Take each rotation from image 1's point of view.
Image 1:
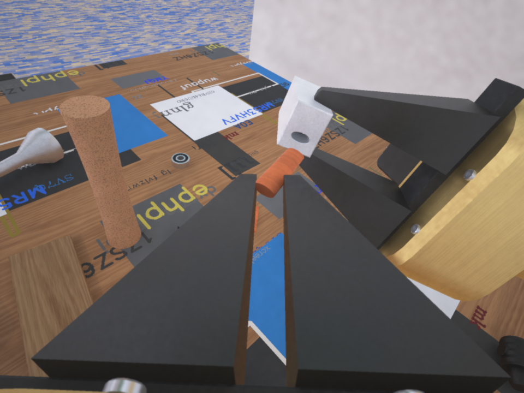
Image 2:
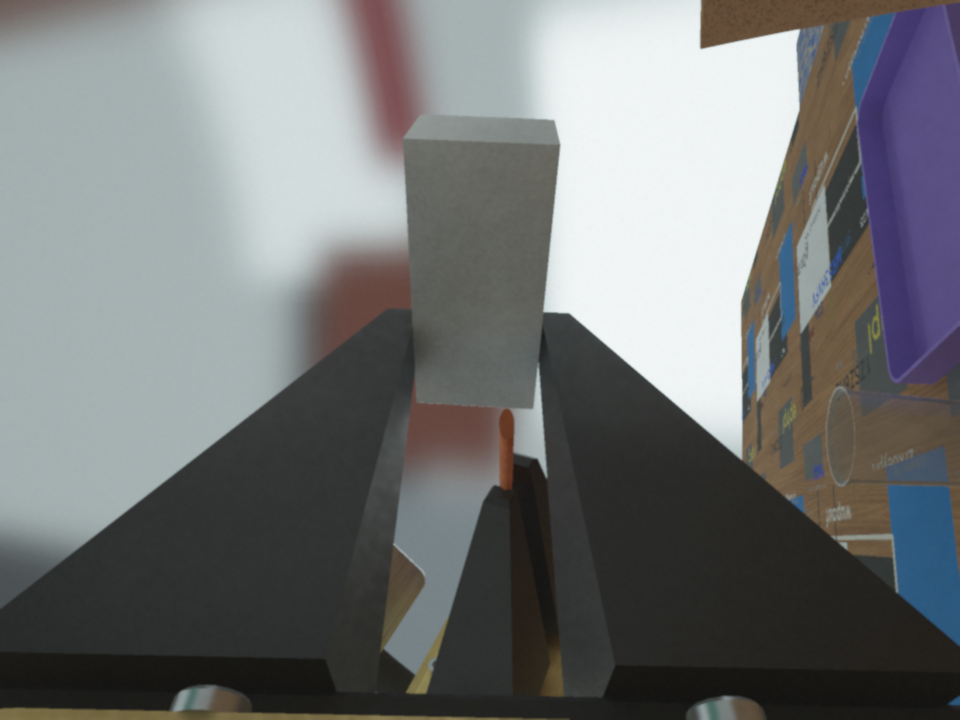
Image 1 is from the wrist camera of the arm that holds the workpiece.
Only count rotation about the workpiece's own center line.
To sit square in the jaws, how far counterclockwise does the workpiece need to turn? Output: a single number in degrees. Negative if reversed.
+24
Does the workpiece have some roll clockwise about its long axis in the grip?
yes
